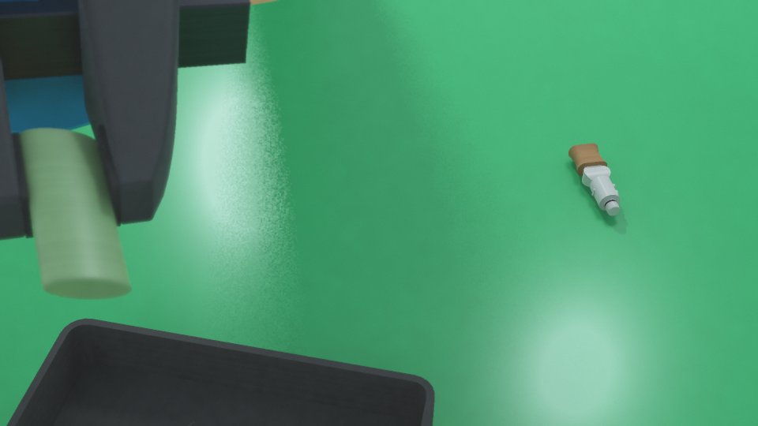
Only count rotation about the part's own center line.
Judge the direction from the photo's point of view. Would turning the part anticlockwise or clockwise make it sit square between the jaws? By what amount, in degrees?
Anticlockwise, 17°
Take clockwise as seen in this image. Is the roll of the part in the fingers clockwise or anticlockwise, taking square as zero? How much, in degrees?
Clockwise, 17°
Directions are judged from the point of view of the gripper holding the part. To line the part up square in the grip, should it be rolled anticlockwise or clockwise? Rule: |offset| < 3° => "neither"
Clockwise
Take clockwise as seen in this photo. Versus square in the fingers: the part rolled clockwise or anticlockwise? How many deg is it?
Clockwise, 17°
